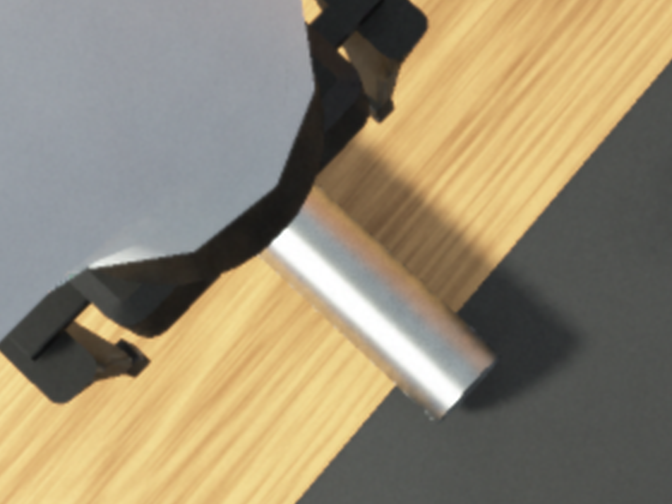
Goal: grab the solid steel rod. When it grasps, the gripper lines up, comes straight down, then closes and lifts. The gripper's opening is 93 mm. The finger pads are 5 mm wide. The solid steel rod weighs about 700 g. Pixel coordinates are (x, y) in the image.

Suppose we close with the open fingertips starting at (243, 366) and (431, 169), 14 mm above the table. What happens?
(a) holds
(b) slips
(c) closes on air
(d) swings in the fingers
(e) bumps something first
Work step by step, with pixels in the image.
Way in: clear.
The fingers overlap it by 18 mm from their tips.
Width at the pads: 31 mm
Once gripped, the pads press on it head-on.
Weight: about 700 g
Center of mass: (348, 276), 5 mm horizontally from the middle of where it's gripped
The pads can hold that.
Answer: a
